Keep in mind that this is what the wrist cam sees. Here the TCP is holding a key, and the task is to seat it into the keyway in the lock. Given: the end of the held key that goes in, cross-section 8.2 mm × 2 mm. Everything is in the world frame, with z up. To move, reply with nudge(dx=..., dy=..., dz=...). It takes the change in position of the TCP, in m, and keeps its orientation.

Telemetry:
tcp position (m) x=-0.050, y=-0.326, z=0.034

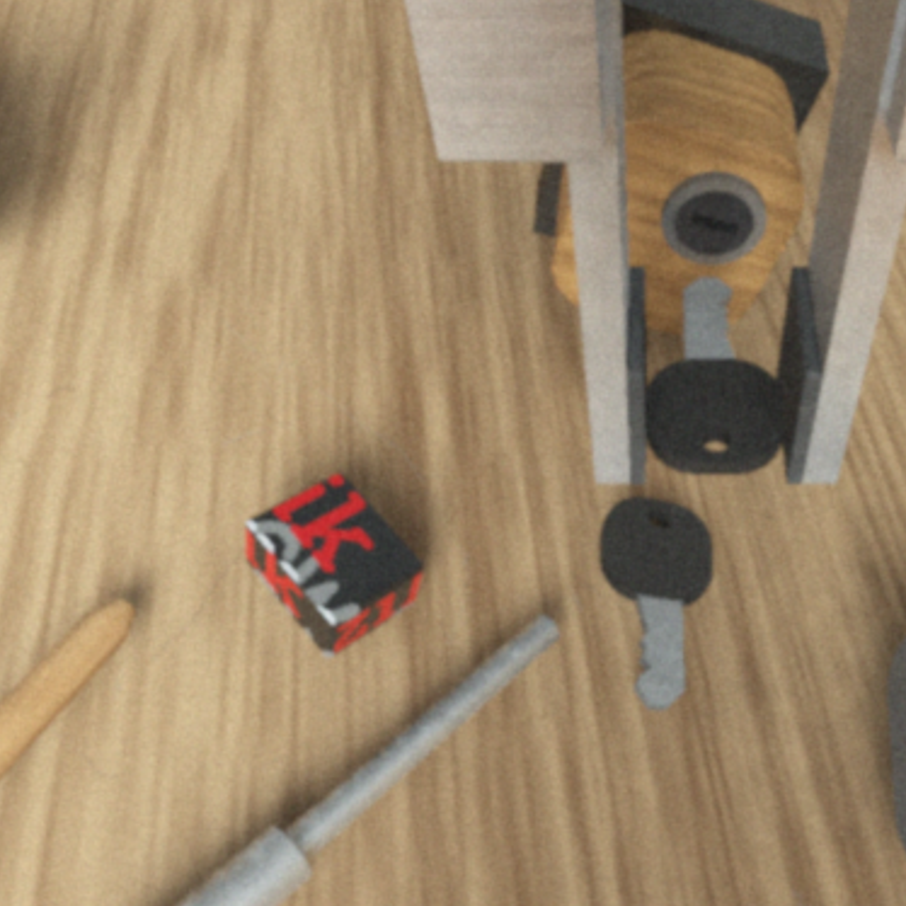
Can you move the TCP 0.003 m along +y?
nudge(dx=0.000, dy=0.003, dz=0.000)
